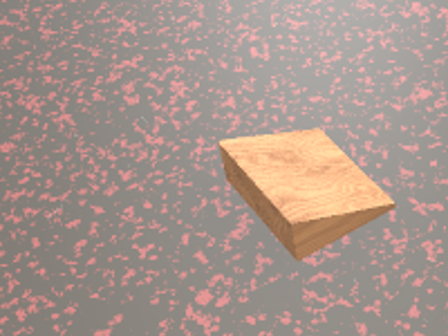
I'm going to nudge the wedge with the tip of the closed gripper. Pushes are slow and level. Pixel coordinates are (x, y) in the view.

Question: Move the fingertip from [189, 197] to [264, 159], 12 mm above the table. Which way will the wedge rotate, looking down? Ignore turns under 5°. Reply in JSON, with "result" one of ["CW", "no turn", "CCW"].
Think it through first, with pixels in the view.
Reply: In the view, it goes mostly right.
The center of mass is at [295, 187]. Projected to the push's height, it's at [294, 181].
The push's line passes above the center of mass.
Pushing right, above the center of mass, turns it clockwise.
Answer: {"result": "CW"}
